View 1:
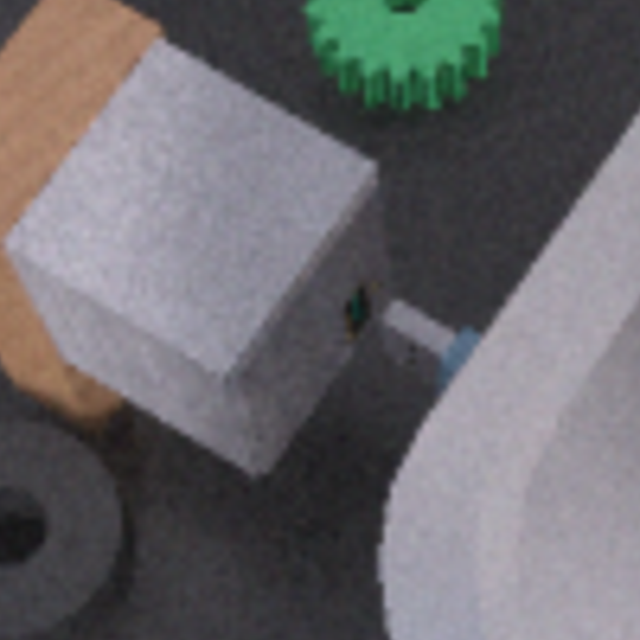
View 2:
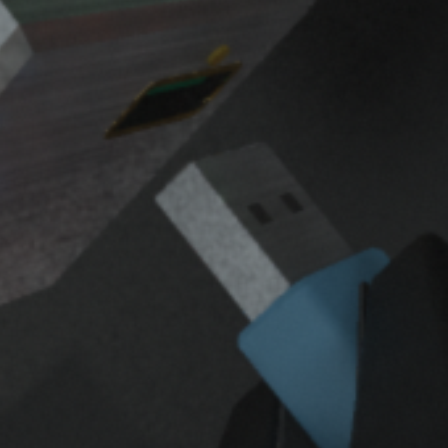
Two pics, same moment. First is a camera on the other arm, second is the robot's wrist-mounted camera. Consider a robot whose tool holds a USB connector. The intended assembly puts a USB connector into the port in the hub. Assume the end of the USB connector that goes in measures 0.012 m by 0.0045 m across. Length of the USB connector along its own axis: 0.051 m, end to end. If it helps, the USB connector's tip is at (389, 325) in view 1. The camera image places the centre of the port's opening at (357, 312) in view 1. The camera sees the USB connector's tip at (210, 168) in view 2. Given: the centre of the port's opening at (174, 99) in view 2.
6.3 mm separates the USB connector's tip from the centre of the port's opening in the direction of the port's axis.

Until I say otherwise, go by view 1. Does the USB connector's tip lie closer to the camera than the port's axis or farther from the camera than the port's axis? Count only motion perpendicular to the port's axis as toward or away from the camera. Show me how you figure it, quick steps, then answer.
View 1: tip at (389, 325), port at (357, 312)
View 2: tip at (210, 168), port at (174, 99)
Let g be the gap along the axis, d the offset away from view 1's camera, and s the offset downward in view 1
s ≈ -0.7 mm
In view 1 it looks 5.4 mm out along the axis: 0.96 g + 0.3 d = 5.4
In view 2 it looks -1.2 mm across the axis (right is positive): 0.76 d - 0.65 s = -1.2
Solving: g = 6.3 mm, d = -2.2 mm
Final answer: closer
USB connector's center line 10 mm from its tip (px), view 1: (441, 357)
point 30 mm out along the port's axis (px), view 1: (513, 405)
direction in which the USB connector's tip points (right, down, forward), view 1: [-0.84, -0.53, 0.12]
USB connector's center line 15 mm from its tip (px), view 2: (332, 321)
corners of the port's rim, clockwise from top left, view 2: (150, 87), (235, 68), (197, 110), (110, 132)
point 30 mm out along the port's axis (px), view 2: (416, 401)
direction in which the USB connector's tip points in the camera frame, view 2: [-0.62, -0.78, 0.03]
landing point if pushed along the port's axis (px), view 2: (158, 103)
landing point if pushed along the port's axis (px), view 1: (356, 306)
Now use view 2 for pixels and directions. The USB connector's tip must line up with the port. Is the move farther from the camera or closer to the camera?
farther
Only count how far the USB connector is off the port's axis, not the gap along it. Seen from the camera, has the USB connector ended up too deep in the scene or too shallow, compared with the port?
Too shallow
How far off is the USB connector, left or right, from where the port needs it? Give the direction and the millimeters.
1.2 mm left
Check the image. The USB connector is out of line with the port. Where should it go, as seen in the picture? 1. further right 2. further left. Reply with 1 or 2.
1
